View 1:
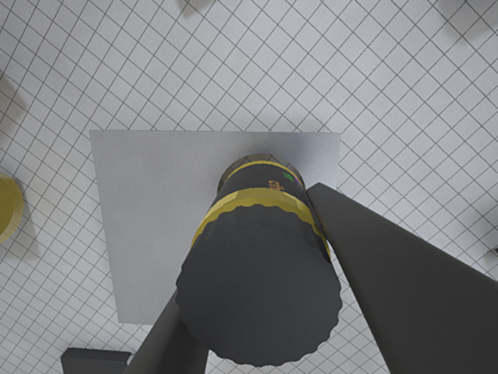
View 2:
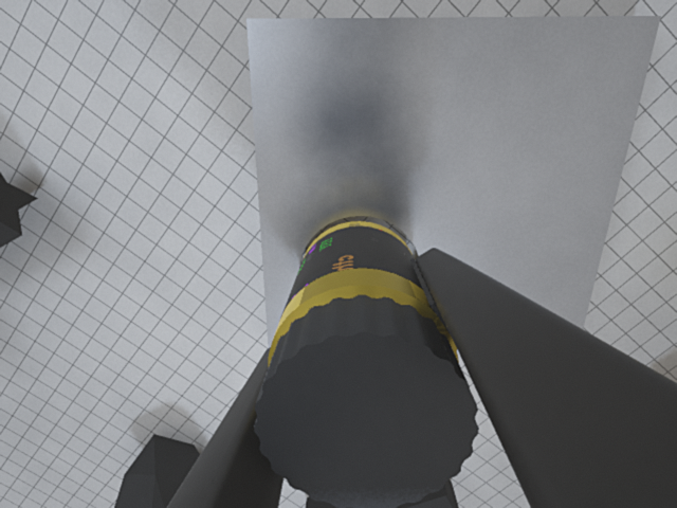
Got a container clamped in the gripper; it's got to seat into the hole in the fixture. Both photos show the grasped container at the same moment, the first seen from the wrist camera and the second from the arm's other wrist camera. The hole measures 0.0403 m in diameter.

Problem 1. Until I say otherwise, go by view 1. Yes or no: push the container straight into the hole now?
Yes. It's lined up and straight, so guide it straight in.
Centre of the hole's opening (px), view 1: (261, 198)
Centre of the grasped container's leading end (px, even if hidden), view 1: (262, 201)
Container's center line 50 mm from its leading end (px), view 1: (258, 267)
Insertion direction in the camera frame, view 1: [0.07, -0.26, 0.96]
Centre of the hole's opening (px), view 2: (359, 275)
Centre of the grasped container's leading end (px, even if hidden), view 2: (358, 275)
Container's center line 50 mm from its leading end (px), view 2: (362, 377)
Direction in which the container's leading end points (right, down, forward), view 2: [0.04, -0.31, 0.95]
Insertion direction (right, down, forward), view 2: [0.04, -0.31, 0.95]
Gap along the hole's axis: 2 mm
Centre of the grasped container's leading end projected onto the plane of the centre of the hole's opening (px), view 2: (358, 273)
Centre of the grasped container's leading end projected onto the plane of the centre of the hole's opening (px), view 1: (262, 199)

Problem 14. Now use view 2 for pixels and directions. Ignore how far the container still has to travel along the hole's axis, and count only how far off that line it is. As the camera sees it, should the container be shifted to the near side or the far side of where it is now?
the far side

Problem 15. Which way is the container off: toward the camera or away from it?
Toward the camera, 1 mm.
